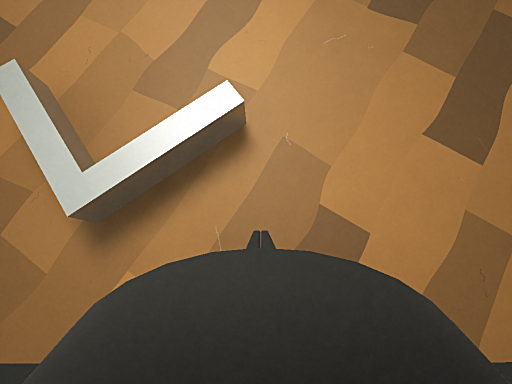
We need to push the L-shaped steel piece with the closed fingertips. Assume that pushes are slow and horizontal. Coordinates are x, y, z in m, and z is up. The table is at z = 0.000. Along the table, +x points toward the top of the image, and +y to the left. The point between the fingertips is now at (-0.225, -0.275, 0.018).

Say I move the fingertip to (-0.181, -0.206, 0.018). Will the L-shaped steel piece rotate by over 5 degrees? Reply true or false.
false
